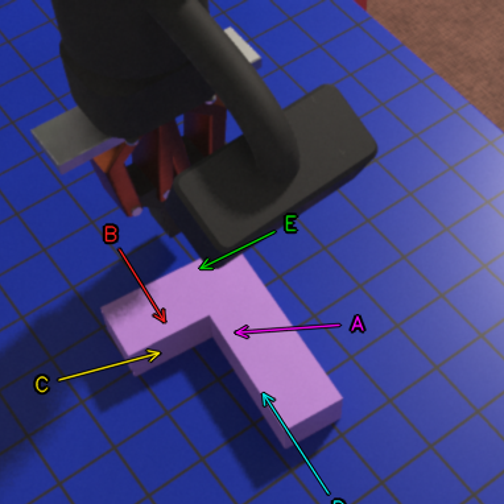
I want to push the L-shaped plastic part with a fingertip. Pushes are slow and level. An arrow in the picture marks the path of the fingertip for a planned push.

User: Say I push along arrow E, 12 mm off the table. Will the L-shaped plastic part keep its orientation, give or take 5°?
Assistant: No
